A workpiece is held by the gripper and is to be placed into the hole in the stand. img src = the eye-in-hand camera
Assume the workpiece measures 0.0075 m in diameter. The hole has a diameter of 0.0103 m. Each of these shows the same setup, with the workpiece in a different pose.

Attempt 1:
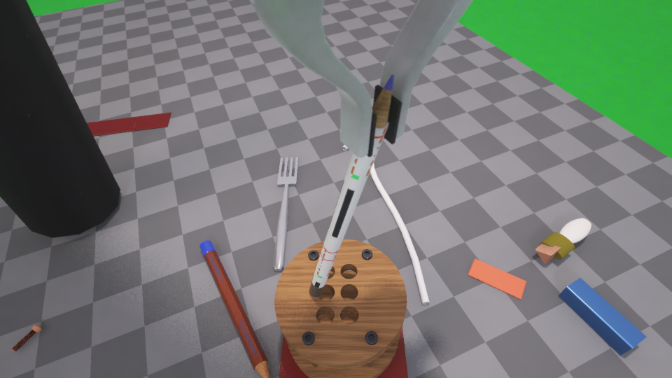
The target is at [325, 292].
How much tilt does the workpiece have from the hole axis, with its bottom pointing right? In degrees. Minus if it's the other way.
-12
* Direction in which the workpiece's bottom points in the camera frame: [-0.18, 0.60, 0.78]

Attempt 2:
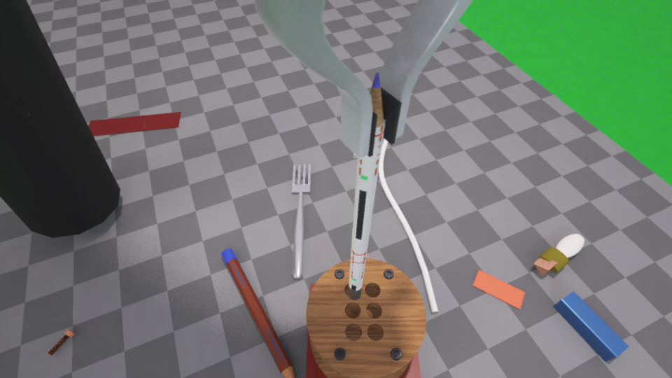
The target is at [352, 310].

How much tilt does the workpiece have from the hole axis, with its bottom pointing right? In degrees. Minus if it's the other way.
0
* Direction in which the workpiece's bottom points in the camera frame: [0.00, 0.62, 0.79]

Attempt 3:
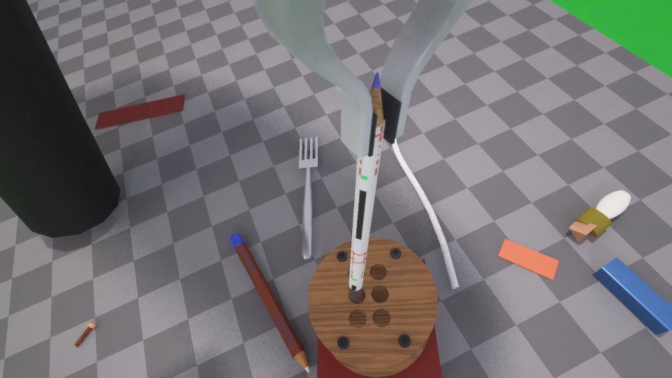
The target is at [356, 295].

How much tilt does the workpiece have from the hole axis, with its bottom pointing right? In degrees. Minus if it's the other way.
-9
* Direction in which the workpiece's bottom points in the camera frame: [0.00, 0.62, 0.79]

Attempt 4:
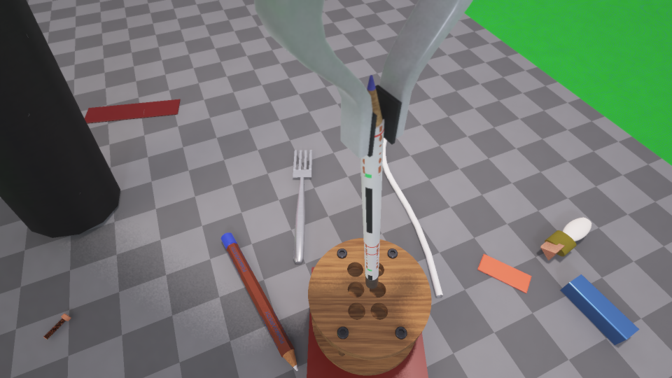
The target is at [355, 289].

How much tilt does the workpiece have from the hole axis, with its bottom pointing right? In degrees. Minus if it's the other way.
4
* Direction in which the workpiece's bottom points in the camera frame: [0.08, 0.57, 0.81]

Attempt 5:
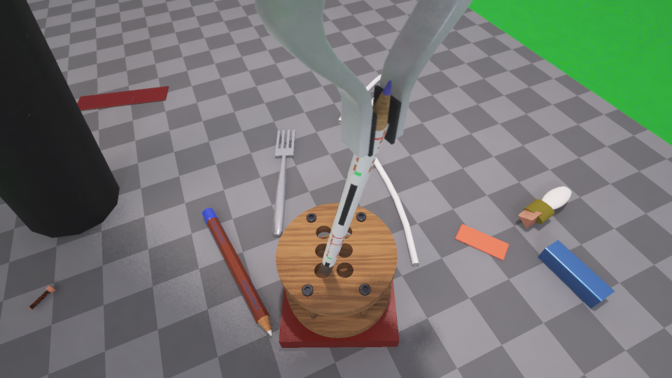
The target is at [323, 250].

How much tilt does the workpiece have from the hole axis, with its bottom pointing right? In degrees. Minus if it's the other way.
-9
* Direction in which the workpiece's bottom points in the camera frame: [-0.13, 0.51, 0.85]

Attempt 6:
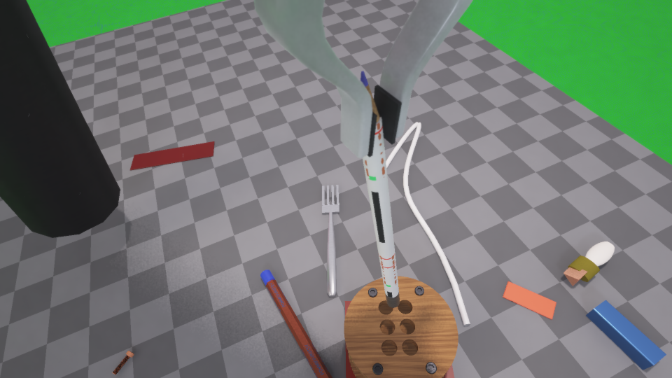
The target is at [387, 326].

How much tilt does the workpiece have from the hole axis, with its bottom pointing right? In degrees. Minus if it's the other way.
5
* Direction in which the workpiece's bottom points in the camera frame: [0.17, 0.64, 0.75]

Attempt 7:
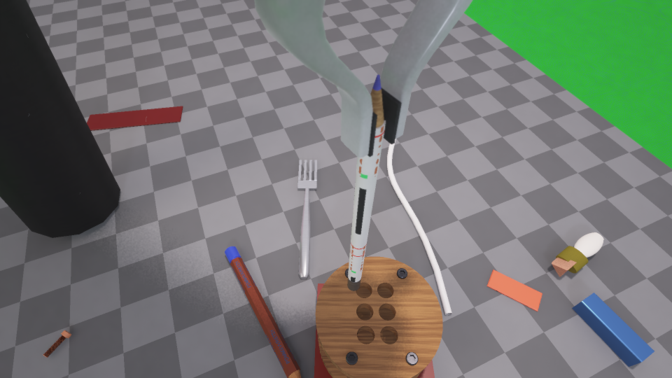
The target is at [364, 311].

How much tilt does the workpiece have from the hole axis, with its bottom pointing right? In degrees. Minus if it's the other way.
-1
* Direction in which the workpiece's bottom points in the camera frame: [0.00, 0.58, 0.81]

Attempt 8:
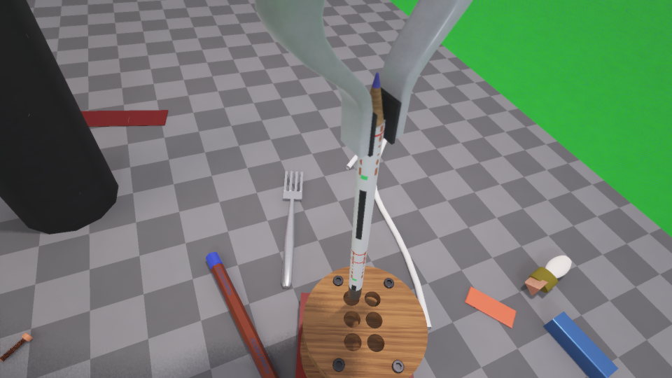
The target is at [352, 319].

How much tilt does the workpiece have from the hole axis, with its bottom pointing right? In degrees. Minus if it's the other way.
4
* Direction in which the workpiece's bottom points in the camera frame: [0.00, 0.62, 0.79]
